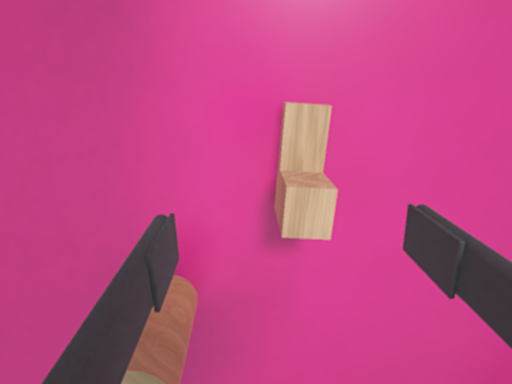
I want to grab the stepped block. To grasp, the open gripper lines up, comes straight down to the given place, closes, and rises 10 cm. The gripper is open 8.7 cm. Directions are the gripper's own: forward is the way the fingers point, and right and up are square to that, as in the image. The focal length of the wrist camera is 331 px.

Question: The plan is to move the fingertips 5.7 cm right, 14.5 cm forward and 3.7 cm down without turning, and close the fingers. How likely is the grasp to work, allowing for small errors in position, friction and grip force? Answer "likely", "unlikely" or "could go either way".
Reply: unlikely

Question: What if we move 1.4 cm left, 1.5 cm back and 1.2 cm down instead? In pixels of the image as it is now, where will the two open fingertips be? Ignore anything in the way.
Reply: [131, 287] and [380, 276]
